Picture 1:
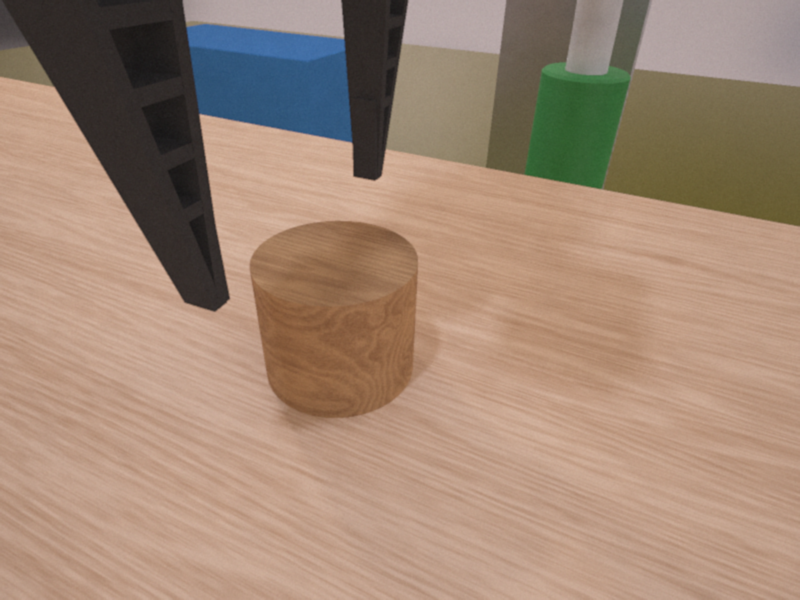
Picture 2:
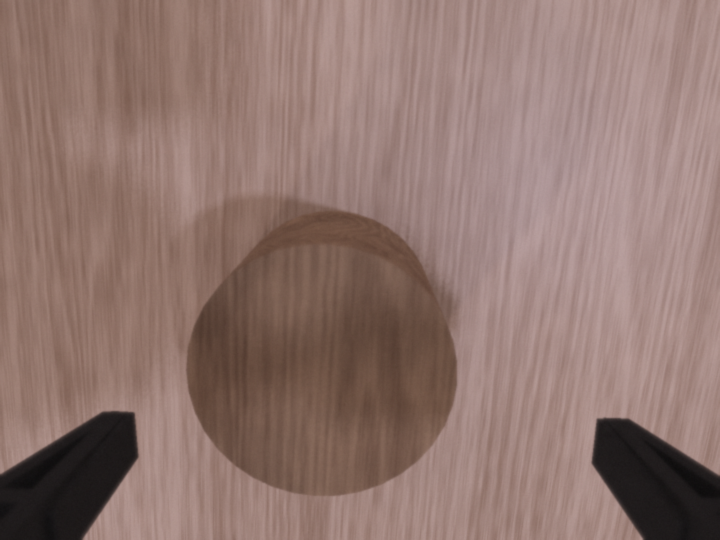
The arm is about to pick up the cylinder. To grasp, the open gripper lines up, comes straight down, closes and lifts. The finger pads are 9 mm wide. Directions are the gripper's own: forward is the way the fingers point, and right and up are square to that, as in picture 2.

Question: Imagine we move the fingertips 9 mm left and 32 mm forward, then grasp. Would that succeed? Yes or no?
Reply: Yes
